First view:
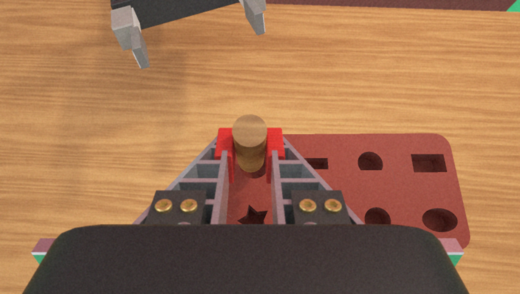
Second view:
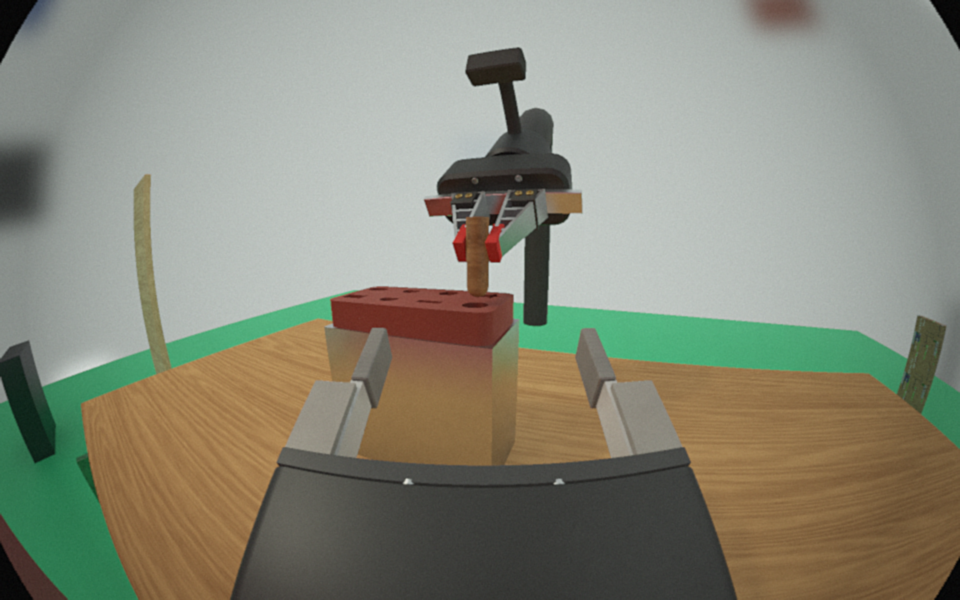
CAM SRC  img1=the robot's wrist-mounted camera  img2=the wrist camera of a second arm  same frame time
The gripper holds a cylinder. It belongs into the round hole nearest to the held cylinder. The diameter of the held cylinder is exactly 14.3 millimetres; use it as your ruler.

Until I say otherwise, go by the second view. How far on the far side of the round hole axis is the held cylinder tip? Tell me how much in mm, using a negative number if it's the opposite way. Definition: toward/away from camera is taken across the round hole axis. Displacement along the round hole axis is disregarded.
0.0
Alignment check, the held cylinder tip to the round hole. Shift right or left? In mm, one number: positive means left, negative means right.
1.8
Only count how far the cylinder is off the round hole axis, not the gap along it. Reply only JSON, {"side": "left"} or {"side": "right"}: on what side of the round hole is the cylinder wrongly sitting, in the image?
{"side": "right"}
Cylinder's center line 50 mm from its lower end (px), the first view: (249, 130)
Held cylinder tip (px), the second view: (477, 296)
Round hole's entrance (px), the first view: (254, 164)
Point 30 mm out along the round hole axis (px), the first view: (253, 145)
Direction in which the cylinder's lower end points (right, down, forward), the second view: [0.00, 0.99, 0.17]
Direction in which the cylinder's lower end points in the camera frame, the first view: [0.00, 0.29, 0.96]
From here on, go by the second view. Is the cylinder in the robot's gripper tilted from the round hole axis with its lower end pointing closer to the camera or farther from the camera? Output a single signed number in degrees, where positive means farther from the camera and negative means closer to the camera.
-2.6
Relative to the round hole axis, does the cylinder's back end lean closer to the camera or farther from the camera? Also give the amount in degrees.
Farther, 2.6°
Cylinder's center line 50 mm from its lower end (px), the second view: (477, 218)
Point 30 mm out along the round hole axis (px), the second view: (474, 258)
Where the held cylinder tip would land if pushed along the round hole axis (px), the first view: (251, 165)
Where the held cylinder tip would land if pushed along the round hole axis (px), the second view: (477, 305)
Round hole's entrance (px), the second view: (475, 305)
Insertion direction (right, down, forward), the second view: [0.00, 0.98, 0.22]
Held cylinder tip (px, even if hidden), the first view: (250, 162)
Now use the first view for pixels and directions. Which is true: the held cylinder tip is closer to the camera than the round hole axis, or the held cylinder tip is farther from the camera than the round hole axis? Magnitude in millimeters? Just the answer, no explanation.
Closer, 0.6 mm
